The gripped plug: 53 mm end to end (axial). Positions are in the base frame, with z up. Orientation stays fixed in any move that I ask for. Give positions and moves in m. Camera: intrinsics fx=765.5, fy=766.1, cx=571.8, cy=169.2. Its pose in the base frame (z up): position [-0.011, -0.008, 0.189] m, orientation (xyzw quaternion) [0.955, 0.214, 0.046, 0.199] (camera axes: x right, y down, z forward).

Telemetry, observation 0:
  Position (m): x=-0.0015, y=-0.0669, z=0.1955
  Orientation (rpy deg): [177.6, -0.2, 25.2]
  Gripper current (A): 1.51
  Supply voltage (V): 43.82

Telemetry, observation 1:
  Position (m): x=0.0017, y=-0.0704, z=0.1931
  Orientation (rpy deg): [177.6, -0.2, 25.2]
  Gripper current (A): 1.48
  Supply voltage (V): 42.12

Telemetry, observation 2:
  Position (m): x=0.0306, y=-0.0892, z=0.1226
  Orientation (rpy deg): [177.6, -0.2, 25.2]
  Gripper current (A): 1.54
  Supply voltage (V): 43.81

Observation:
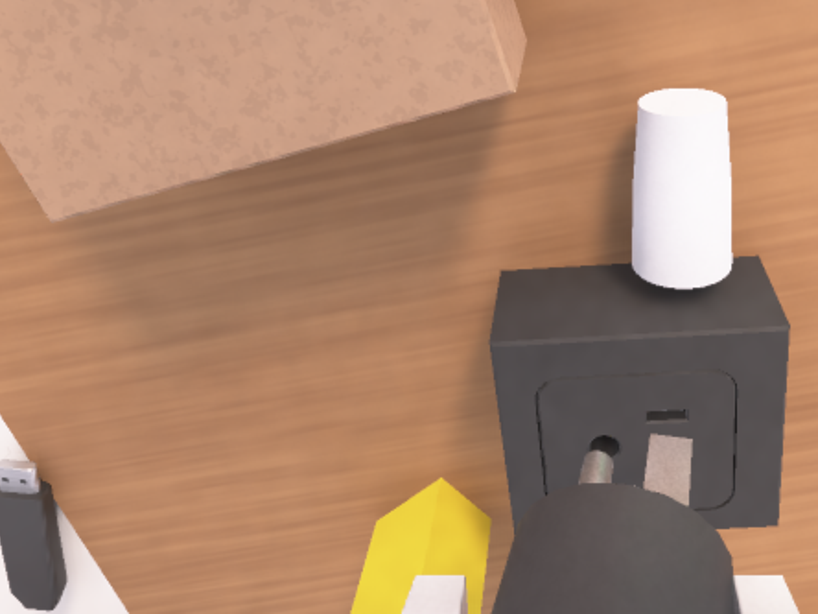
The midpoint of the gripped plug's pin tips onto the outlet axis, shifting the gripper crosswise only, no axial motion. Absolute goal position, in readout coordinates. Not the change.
x=0.0353, y=-0.0956, z=0.1226
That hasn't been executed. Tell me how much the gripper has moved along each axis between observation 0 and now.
x=0.0321, y=-0.0223, z=-0.0729
